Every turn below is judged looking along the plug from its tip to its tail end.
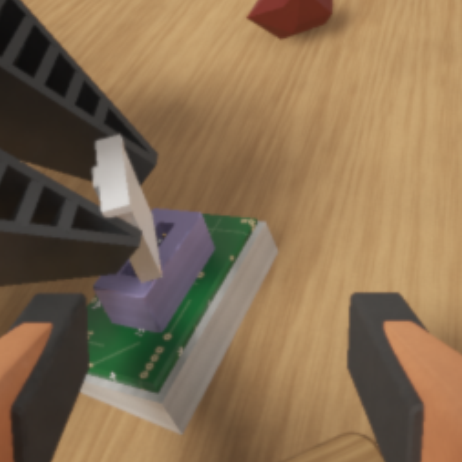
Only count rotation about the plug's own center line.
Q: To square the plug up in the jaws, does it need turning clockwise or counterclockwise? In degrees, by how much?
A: counterclockwise, 15°
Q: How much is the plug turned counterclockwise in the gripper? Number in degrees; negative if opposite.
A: -15
